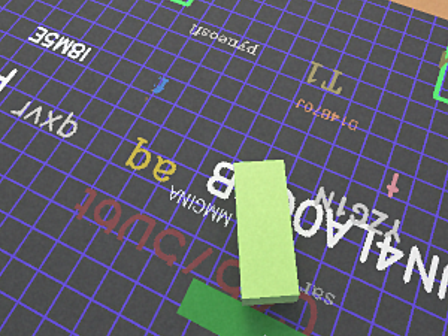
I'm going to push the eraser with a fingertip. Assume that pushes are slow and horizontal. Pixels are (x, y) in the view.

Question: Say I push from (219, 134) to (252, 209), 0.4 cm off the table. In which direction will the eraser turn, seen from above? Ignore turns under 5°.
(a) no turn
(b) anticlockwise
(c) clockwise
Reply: a
